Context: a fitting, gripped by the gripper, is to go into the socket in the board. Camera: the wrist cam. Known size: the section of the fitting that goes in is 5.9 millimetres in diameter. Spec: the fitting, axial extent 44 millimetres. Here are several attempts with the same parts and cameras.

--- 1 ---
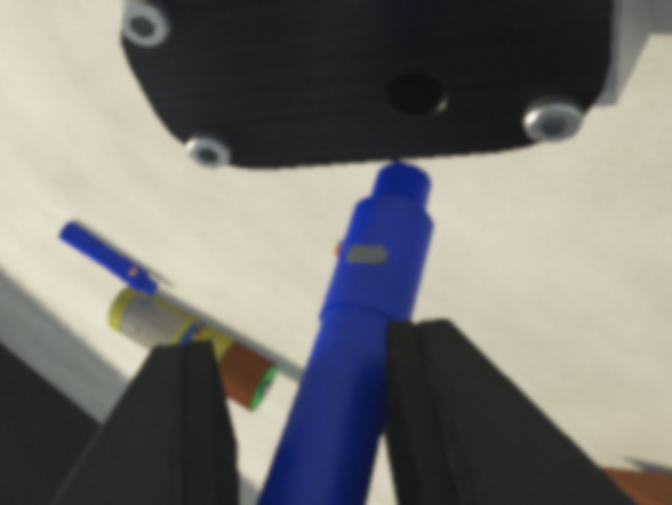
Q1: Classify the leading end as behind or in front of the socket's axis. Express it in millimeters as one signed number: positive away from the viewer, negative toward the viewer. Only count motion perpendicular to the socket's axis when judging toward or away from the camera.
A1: 1
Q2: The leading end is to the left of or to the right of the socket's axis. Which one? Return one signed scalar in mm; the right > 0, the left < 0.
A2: 0
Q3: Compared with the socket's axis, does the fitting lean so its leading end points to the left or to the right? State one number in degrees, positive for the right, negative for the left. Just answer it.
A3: 8
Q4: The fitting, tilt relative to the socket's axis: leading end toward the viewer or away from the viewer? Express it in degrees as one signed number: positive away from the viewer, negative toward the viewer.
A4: -2
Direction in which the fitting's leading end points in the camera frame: [0.34, -0.78, 0.53]

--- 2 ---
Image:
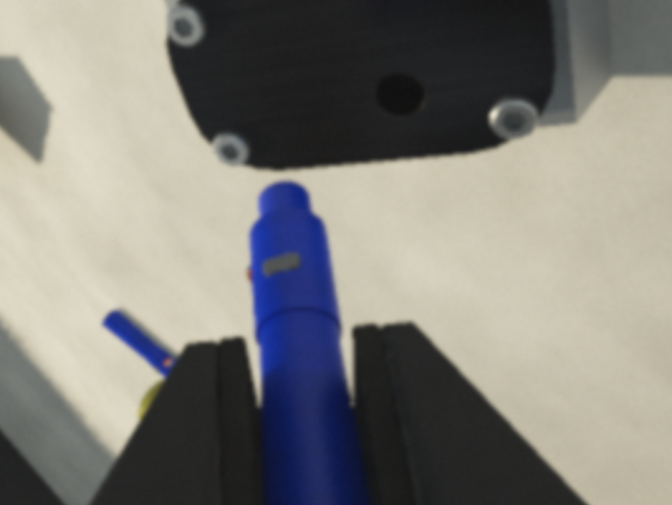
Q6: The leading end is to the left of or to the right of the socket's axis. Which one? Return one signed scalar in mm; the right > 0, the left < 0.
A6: -9
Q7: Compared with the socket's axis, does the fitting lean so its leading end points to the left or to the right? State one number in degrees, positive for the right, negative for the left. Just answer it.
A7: -21
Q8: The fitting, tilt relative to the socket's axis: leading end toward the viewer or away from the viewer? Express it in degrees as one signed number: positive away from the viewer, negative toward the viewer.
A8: -2
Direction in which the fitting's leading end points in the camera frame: [-0.02, -0.72, 0.70]

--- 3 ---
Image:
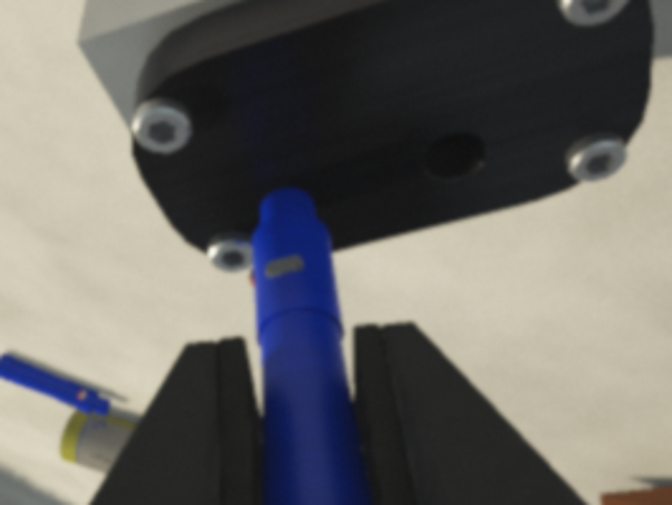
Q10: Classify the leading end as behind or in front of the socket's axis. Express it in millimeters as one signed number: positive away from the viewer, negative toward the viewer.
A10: 1
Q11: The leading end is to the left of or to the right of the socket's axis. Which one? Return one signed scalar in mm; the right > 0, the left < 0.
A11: -19
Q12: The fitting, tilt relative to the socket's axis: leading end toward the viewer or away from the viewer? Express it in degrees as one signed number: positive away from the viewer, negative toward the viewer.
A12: 3
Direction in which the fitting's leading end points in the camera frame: [-0.01, -0.68, 0.73]

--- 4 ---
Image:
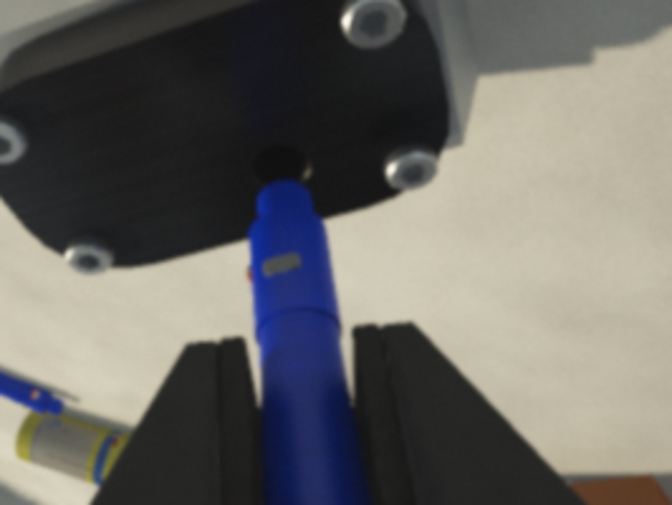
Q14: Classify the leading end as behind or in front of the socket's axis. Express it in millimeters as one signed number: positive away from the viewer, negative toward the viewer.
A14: 0
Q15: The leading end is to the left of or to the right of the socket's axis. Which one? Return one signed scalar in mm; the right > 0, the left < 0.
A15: 0
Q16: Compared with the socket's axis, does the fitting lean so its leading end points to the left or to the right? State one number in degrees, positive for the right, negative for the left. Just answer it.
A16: 0
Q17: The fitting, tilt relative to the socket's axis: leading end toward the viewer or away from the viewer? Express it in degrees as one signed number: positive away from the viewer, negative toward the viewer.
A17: 0
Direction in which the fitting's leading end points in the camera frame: [-0.02, -0.72, 0.70]

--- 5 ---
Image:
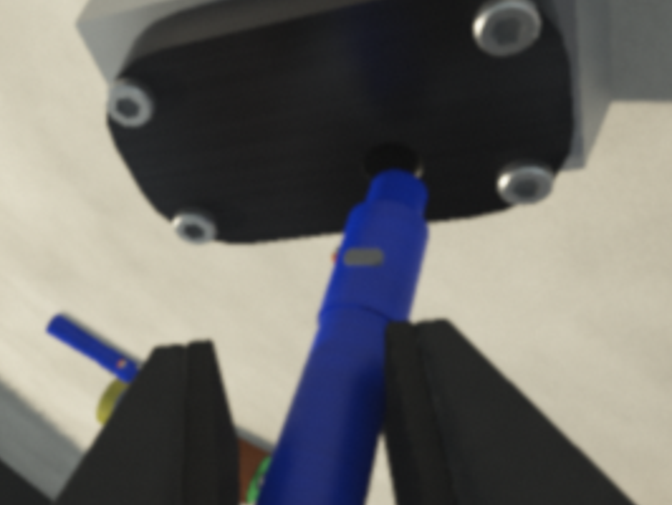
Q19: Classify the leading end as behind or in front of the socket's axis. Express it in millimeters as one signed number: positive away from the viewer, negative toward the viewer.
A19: -3
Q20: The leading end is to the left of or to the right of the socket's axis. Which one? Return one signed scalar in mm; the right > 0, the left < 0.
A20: 1
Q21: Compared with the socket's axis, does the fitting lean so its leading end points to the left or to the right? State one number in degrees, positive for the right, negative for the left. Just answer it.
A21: 10
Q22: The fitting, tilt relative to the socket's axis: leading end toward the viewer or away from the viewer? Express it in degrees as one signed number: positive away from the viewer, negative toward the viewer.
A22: -5
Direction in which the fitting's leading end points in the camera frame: [0.34, -0.74, 0.58]

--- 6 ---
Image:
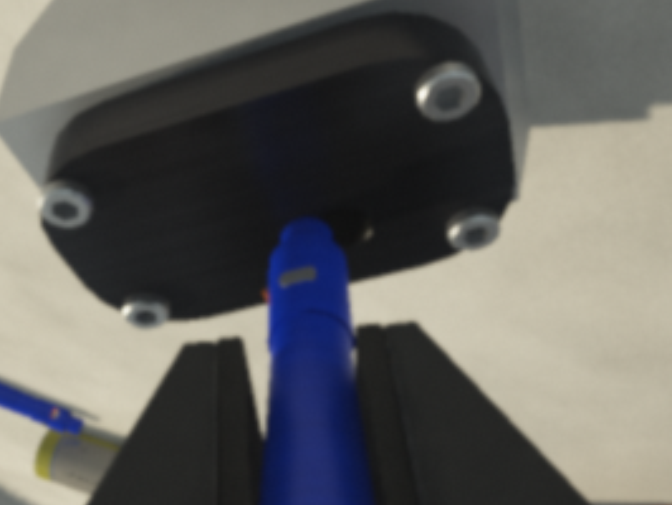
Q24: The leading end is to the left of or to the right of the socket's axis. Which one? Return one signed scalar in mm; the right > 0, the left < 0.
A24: -4
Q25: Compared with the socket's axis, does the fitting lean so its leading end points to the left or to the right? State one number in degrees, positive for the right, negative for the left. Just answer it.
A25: 3
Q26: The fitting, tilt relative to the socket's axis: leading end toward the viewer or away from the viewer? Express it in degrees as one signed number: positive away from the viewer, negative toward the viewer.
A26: 15
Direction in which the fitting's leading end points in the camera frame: [0.07, -0.53, 0.85]

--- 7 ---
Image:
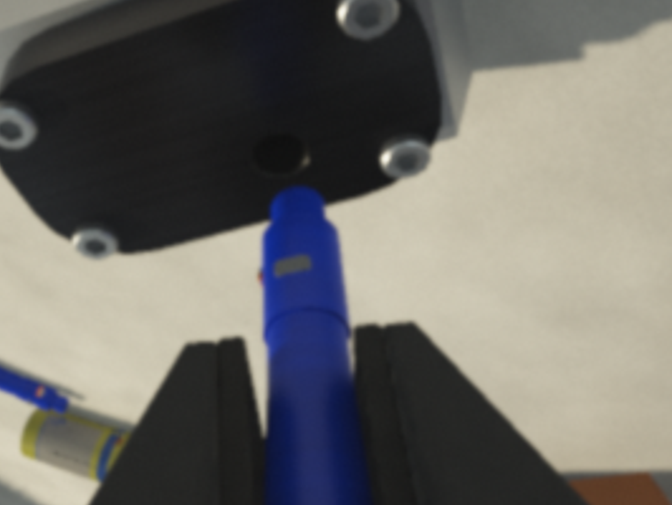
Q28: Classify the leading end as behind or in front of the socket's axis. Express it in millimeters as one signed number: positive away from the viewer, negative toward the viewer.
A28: 0
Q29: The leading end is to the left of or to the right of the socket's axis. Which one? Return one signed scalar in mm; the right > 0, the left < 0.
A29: 2
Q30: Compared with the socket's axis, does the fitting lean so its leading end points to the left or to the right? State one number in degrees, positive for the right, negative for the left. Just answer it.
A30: 2
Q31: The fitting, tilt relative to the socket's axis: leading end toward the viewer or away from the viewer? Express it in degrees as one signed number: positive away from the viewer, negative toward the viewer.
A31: 2
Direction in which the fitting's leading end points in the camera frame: [0.02, -0.68, 0.73]
